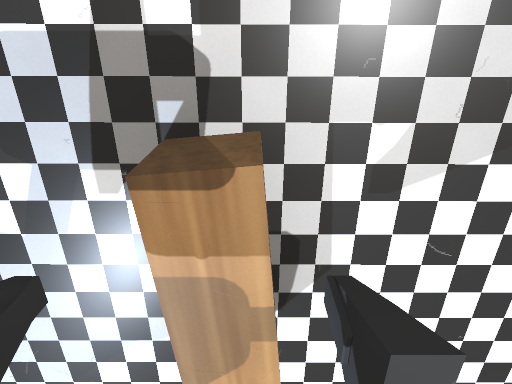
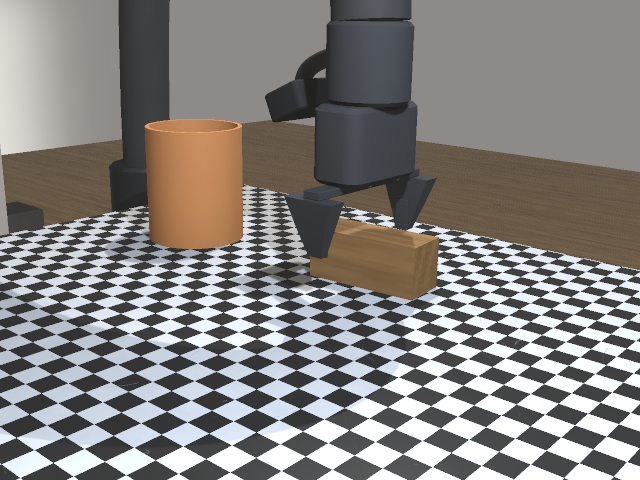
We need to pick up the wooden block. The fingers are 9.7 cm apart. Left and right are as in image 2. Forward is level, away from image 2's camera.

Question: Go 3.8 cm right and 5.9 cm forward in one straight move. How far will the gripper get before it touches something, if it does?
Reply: About 4.2 cm
